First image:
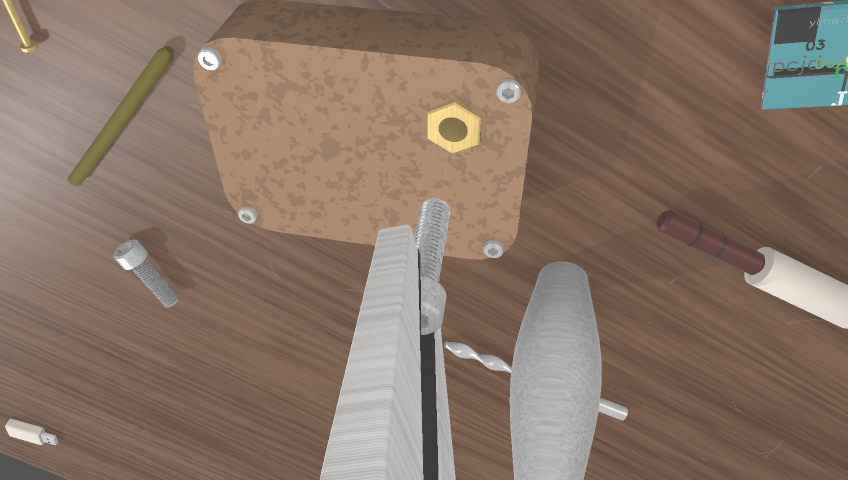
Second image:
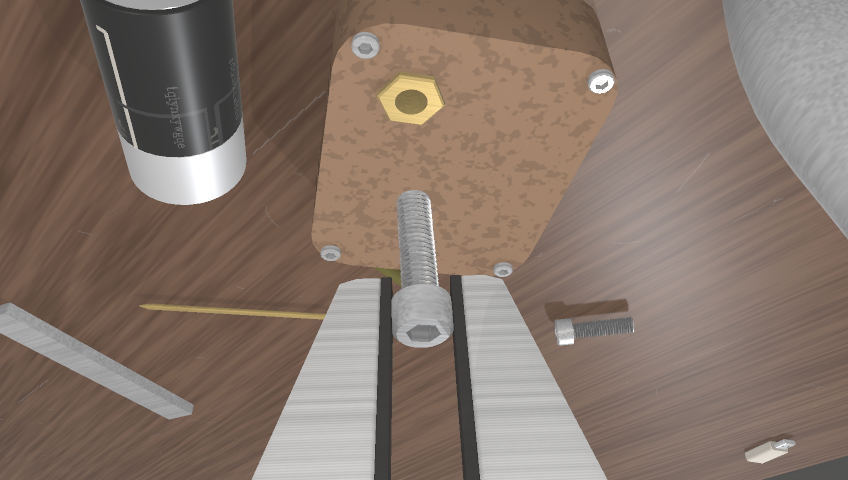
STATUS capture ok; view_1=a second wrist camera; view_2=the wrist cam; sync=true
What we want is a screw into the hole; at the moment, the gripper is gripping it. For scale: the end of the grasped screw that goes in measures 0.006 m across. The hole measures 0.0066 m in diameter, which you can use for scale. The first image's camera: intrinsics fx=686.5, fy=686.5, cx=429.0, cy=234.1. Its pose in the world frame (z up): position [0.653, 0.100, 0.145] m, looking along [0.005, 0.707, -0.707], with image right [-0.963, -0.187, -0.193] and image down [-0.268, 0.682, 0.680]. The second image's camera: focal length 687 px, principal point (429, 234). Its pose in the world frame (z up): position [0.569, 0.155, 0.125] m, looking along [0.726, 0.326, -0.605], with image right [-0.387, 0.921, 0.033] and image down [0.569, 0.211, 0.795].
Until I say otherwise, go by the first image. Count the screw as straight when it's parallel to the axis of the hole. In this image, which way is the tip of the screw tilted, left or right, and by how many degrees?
Left, 3.6 degrees
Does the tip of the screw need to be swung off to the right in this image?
Yes.
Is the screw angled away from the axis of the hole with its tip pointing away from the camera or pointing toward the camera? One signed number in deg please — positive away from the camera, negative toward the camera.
-0.8
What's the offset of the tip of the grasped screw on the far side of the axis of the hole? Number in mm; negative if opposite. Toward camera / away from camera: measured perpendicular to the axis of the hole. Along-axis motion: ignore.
-0.5
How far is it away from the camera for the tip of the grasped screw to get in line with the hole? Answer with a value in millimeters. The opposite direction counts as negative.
+0.5
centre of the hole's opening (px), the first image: (453, 129)
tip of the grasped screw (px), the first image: (435, 208)
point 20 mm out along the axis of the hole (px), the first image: (436, 186)
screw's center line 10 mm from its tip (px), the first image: (428, 245)
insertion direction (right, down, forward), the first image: [0.19, -0.68, 0.71]
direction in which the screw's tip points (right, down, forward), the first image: [0.14, -0.71, 0.70]
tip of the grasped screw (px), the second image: (413, 200)
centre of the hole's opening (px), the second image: (411, 102)
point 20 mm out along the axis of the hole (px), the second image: (413, 176)
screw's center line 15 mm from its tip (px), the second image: (418, 268)
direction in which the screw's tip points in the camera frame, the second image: [-0.07, -0.76, 0.64]
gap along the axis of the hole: 26.7 mm
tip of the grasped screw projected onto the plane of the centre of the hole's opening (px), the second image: (411, 97)
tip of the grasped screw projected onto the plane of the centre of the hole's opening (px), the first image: (458, 129)
